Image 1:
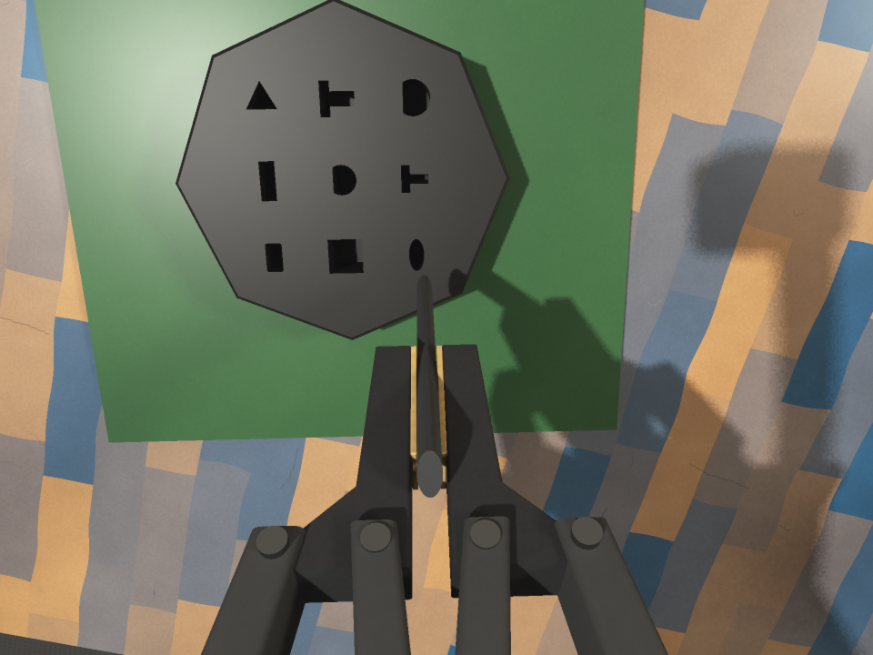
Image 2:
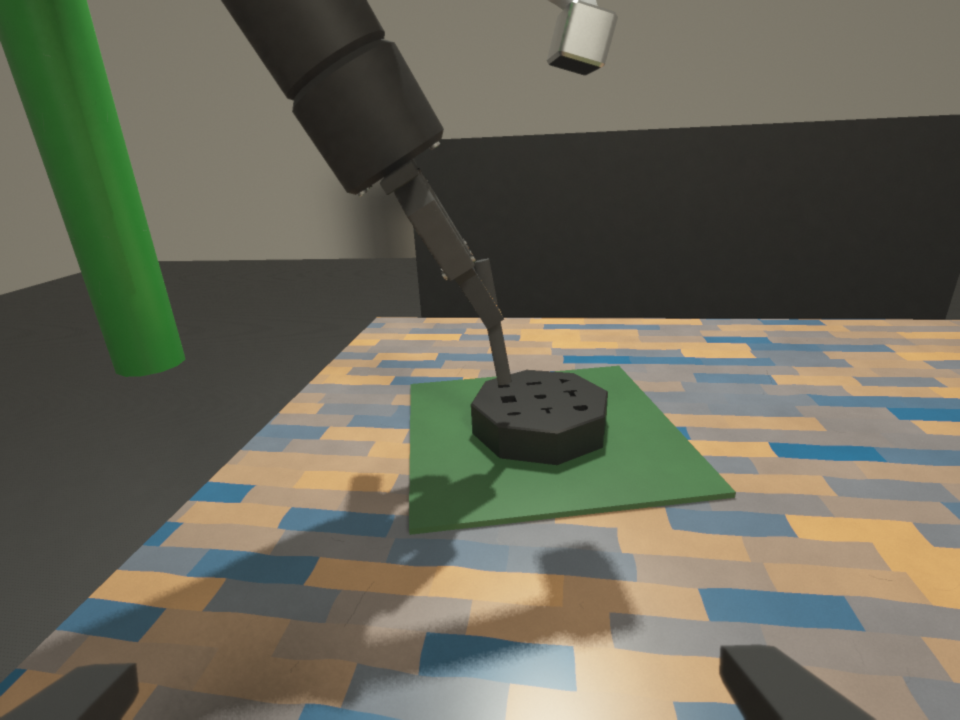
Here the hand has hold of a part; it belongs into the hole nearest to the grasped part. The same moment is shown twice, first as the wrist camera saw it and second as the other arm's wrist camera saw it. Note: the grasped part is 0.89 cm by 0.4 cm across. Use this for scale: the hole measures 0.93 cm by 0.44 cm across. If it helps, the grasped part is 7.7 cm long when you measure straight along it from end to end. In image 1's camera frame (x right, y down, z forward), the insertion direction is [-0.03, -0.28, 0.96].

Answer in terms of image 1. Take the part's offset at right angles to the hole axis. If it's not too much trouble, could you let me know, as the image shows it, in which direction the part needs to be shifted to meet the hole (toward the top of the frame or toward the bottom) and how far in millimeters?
Toward the top of the frame, 6 mm

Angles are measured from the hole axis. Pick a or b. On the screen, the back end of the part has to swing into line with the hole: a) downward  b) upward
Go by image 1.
b

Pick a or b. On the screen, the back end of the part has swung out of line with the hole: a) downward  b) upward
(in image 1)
a
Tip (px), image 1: (424, 291)
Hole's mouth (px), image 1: (416, 255)
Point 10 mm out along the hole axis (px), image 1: (416, 261)
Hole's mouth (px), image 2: (514, 413)
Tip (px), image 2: (505, 383)
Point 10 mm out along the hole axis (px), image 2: (513, 399)
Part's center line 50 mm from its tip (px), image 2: (490, 306)
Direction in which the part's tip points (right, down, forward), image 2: [0.19, 0.90, 0.40]
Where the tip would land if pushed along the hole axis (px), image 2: (505, 416)
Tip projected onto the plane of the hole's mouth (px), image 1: (424, 273)

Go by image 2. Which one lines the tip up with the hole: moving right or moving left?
Right

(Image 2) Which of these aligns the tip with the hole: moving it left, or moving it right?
Right
